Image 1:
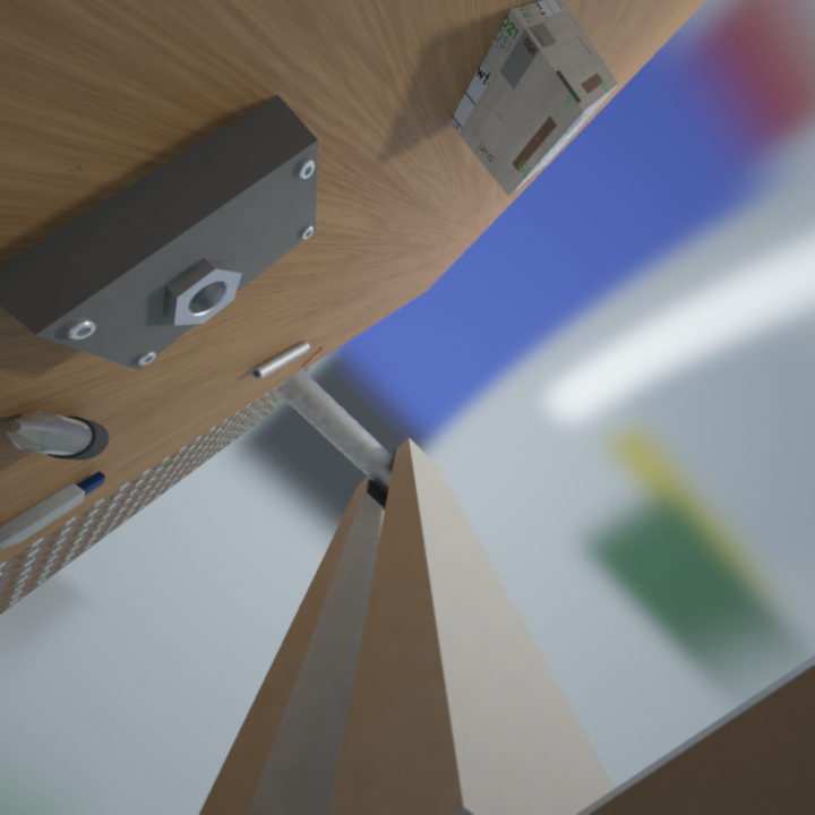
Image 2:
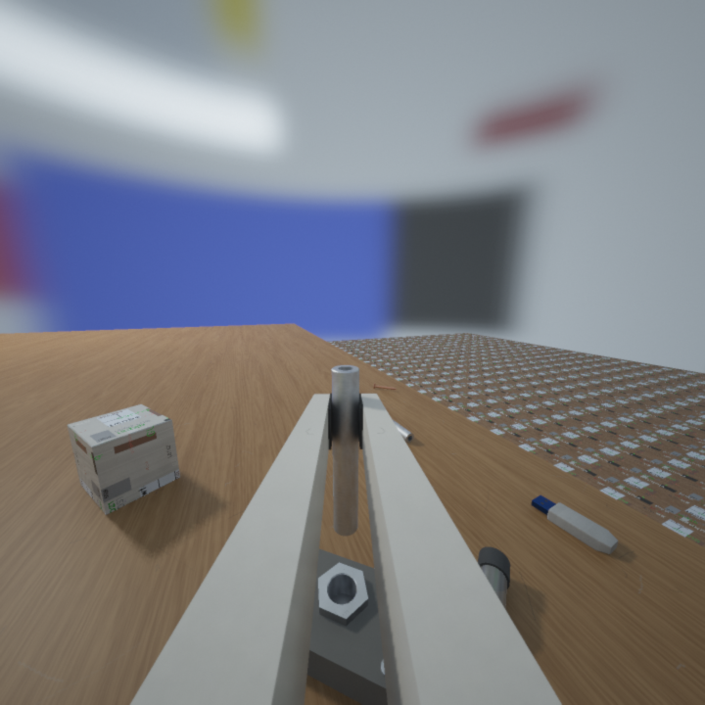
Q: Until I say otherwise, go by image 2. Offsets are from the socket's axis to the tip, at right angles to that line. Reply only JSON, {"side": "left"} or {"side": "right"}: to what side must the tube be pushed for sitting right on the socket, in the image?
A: {"side": "left"}

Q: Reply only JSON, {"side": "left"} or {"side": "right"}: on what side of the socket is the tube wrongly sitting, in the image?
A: {"side": "right"}

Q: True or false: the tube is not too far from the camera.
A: False

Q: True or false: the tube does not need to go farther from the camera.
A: True

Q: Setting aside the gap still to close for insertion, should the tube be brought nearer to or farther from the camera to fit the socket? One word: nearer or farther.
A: nearer
